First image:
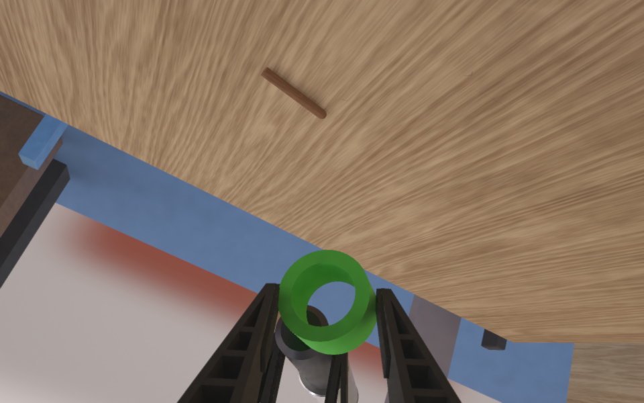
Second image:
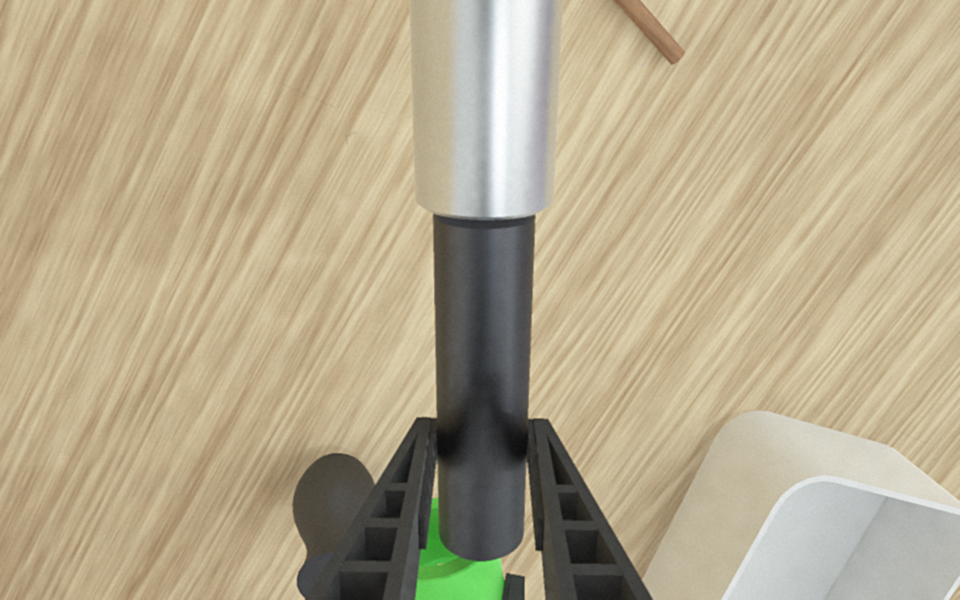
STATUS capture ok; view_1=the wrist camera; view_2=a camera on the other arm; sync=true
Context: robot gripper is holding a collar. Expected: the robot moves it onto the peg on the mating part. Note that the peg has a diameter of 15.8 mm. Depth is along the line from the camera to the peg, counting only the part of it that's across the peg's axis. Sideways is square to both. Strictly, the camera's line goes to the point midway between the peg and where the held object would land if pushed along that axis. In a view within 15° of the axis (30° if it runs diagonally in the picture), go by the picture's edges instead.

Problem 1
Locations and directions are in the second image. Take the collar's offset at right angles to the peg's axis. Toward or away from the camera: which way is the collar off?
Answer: Away from the camera

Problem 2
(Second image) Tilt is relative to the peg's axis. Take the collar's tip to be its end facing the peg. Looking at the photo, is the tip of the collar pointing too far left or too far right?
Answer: It's pointing too far left.

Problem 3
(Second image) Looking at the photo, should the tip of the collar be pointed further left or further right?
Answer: It should be pointed further right.

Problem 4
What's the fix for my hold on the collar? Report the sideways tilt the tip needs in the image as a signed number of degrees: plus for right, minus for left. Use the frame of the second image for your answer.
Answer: 8°

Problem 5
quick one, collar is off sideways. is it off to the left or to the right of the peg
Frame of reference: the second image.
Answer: to the left

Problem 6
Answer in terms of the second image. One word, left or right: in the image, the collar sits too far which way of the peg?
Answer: left

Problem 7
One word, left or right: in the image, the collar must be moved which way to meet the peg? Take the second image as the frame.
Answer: right
